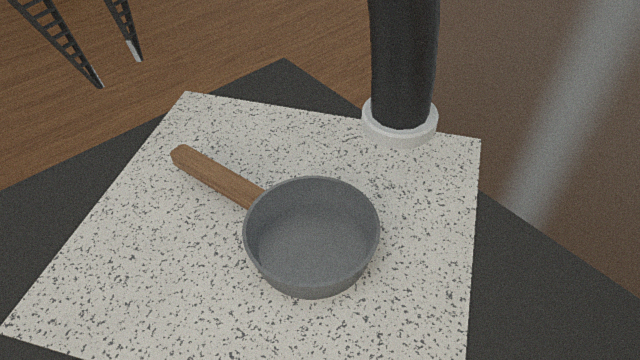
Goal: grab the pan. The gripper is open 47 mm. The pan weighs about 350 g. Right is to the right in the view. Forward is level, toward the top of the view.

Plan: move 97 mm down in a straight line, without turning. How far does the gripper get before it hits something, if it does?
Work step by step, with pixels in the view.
Path of the gripper's tip: (121, 73) to (150, 146)
Height above the table: 112 mm to 15 mm
Nothing is in the way.
Answer: All the way
